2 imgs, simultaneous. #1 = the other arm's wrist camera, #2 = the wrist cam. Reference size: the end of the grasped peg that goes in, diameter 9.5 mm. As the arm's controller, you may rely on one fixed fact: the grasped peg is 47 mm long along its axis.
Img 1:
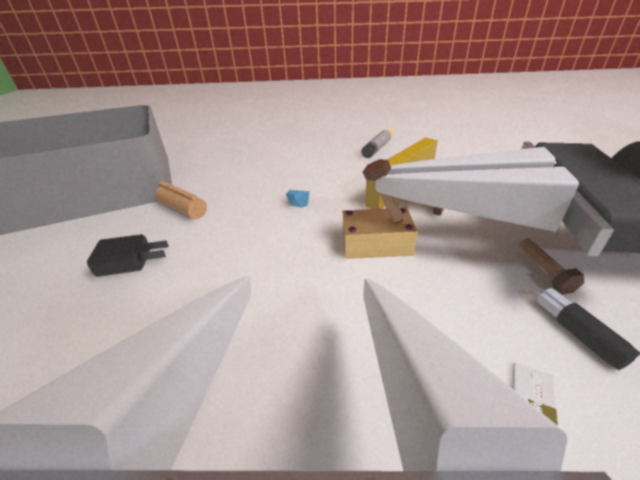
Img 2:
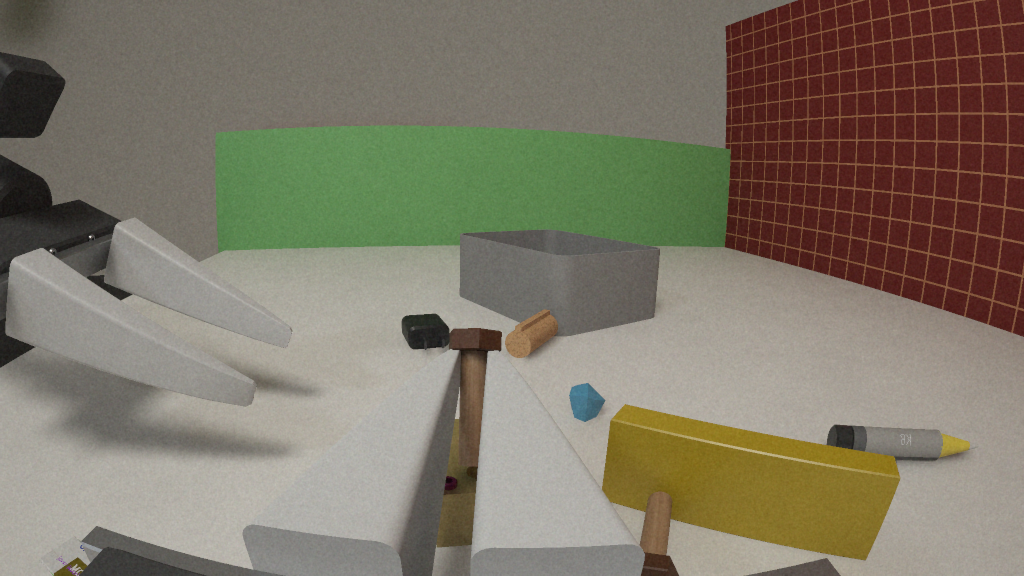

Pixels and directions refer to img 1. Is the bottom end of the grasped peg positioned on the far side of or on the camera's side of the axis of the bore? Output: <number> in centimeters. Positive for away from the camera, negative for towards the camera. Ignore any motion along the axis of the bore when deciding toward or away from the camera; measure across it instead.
-0.3
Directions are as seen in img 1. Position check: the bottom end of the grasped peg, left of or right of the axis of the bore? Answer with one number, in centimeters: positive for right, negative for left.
+0.1
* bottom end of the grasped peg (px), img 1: (397, 218)
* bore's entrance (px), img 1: (396, 219)
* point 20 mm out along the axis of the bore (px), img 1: (398, 197)
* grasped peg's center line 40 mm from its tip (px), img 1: (378, 174)
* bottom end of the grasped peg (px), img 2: (471, 464)
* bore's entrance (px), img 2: (481, 471)
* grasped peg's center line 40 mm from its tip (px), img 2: (474, 351)
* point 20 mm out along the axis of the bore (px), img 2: (481, 422)
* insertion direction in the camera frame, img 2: [-0.03, 0.98, 0.22]
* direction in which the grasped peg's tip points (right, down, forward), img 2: [-0.02, 0.98, -0.21]
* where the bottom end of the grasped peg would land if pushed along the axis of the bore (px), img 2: (471, 471)
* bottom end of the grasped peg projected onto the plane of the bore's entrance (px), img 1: (396, 221)
